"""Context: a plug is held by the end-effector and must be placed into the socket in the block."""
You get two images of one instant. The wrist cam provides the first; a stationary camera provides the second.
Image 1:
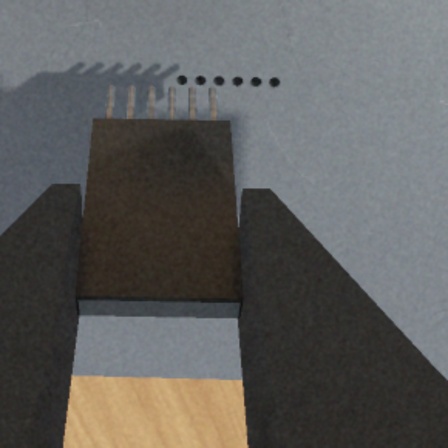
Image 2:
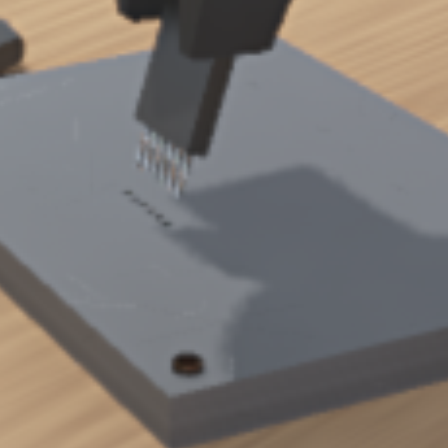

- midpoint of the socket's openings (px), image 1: (228, 81)
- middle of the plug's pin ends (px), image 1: (161, 88)
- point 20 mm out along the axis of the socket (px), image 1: (239, 158)
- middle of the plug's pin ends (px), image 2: (157, 181)
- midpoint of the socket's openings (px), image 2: (147, 207)
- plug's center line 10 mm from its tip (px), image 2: (175, 115)
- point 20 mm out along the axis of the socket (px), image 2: (144, 82)
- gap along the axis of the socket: 8.4 mm
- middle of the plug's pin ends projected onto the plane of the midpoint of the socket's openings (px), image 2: (158, 234)
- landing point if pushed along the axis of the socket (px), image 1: (162, 61)

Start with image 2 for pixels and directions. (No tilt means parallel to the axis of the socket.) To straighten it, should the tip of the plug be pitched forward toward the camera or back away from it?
The tip should be pitched back away from the camera.

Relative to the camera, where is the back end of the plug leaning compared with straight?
Away from the camera

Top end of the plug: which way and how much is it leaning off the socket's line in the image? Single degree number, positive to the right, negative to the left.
16°

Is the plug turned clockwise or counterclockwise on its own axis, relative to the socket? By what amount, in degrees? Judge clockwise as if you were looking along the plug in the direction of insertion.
0°

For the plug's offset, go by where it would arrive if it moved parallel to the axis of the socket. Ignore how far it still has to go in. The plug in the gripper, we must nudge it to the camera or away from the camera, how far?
Away from the camera, 9.4 mm.

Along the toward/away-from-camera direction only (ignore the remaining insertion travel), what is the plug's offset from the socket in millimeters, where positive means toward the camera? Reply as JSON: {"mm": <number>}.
{"mm": 9.4}
